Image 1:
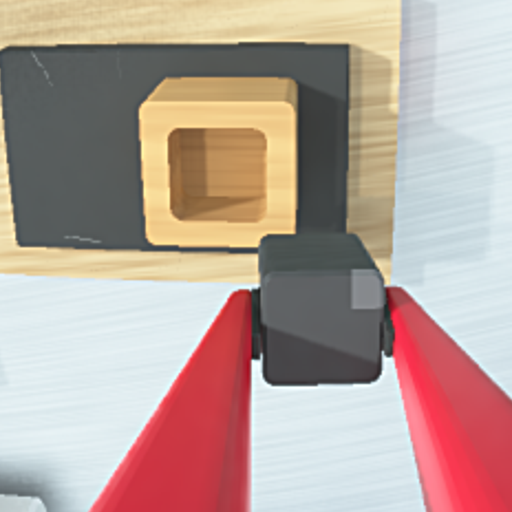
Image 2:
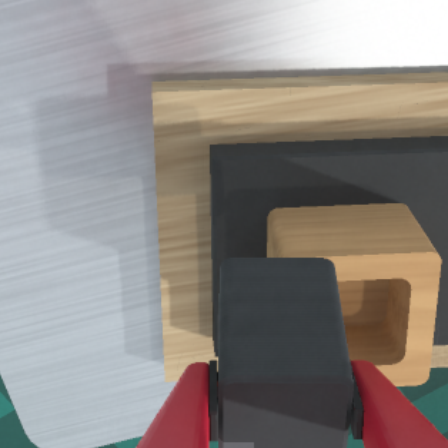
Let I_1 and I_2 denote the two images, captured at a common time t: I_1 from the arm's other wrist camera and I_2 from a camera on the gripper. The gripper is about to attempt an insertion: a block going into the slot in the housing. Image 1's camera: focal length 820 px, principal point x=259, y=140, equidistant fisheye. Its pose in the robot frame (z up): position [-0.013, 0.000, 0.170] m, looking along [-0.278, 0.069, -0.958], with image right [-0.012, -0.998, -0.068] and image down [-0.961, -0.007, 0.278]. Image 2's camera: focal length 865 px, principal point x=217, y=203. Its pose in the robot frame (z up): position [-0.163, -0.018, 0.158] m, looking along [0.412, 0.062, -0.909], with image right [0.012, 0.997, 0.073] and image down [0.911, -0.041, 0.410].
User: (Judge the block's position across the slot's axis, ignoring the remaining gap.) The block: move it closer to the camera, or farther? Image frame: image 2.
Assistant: Farther

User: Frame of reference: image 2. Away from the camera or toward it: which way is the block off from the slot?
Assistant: toward
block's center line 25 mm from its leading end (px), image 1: x=321, y=322

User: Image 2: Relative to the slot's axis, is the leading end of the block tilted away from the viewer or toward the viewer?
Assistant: toward

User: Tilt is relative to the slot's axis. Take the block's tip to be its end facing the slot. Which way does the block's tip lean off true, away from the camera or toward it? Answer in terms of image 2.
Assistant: Toward
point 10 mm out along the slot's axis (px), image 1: x=211, y=192
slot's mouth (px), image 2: x=358, y=324
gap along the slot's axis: 15.8 mm

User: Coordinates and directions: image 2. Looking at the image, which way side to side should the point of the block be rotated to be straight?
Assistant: Left

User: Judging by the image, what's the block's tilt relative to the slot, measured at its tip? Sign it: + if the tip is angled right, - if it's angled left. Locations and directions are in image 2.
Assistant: 7.9°
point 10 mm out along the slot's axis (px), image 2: x=370, y=352

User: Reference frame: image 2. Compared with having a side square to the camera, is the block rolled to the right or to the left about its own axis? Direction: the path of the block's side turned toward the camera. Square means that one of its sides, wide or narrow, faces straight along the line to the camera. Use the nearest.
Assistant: right
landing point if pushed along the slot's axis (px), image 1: x=310, y=249
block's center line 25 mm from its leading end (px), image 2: x=282, y=405
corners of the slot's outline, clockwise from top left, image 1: x=166, y=127, x=266, y=128, x=267, y=222, x=171, y=221

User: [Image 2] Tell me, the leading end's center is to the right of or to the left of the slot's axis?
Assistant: left

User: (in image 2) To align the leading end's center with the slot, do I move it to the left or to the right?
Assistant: right
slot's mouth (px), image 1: x=217, y=176
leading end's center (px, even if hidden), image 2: x=275, y=299
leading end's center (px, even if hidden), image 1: x=309, y=282
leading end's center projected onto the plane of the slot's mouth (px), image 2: x=264, y=257

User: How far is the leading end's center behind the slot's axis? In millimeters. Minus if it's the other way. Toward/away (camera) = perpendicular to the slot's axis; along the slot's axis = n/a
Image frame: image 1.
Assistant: +12.8
